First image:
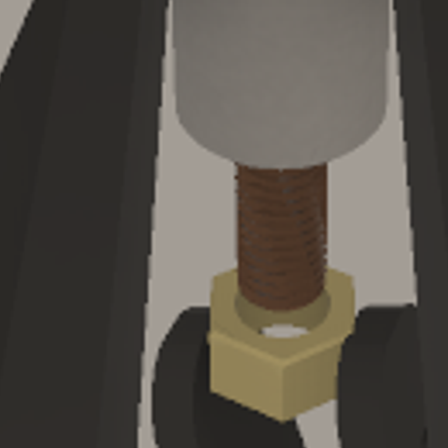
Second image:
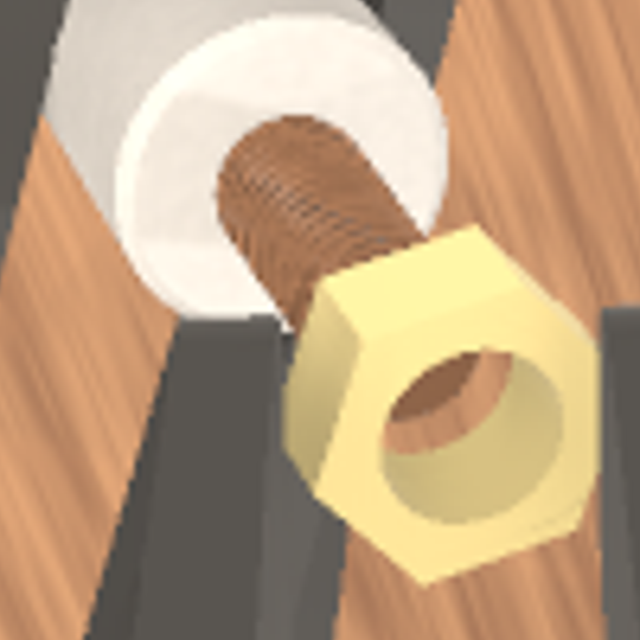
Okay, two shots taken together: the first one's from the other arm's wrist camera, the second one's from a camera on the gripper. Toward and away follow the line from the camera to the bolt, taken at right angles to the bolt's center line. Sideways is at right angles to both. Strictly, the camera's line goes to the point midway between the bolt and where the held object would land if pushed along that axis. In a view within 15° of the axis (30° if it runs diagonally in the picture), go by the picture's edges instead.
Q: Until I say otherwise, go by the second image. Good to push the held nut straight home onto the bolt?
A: Yes. It's lined up and straight, so push it straight on.
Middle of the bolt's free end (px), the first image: [281, 282]
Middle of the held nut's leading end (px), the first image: [282, 302]
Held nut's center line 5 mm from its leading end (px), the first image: [282, 358]
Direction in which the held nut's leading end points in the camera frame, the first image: [0.00, -0.88, -0.47]
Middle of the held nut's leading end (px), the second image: [423, 369]
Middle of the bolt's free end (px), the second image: [406, 349]
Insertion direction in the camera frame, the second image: [-0.31, -0.42, 0.85]
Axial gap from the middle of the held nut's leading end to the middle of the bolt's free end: 1.9 mm
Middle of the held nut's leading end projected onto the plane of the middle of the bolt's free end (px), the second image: [406, 345]
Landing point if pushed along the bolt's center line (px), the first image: [282, 280]
